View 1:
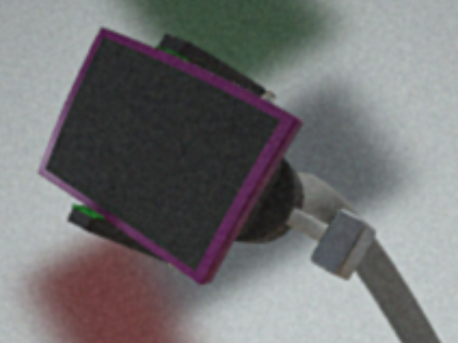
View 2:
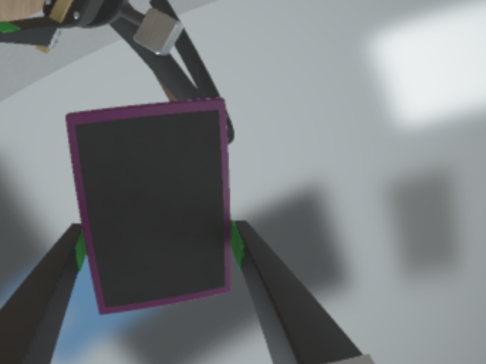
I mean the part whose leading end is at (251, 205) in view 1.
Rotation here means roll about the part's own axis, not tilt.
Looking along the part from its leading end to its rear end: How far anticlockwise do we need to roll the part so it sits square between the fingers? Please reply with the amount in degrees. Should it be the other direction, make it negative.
-10
